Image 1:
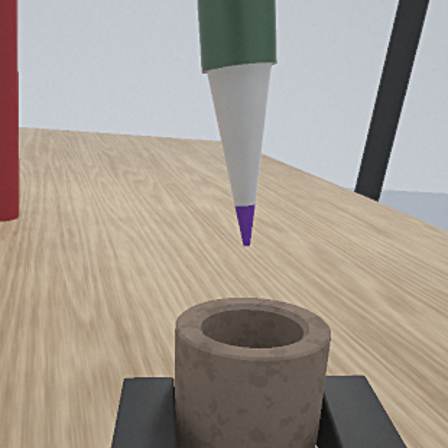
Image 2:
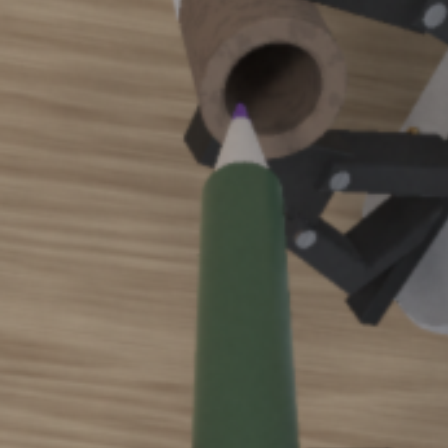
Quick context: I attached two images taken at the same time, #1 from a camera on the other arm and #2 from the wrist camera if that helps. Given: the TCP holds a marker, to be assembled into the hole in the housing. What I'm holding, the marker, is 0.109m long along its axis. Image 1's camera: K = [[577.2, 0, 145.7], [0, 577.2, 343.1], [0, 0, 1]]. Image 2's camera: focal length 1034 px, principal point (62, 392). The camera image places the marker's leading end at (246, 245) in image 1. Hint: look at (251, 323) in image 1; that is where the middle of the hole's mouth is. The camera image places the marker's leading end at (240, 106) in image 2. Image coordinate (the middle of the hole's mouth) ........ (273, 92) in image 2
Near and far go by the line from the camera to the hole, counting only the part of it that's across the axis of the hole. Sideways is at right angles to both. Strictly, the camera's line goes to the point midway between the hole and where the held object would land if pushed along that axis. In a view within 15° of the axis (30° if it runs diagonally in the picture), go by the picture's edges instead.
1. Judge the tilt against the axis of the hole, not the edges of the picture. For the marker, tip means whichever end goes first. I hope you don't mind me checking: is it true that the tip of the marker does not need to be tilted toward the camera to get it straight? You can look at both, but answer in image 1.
Yes
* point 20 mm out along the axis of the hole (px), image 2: (292, 141)
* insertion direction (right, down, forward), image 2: [0.00, -0.63, 0.77]
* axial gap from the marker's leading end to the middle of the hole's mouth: 12 mm

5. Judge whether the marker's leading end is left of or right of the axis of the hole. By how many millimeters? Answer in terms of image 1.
2 mm left

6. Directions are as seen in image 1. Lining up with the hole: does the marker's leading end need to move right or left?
right
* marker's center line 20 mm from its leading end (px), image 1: (241, 127)
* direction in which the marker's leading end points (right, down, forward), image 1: [0.10, 0.94, 0.34]
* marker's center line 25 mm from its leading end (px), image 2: (241, 182)
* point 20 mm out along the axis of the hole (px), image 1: (260, 209)

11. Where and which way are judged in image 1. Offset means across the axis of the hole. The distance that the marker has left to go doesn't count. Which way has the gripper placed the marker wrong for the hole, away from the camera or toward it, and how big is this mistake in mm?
Away from the camera, 8 mm.

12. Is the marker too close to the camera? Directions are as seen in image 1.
No.
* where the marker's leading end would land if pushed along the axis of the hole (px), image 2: (231, 79)
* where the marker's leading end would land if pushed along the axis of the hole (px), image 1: (242, 306)
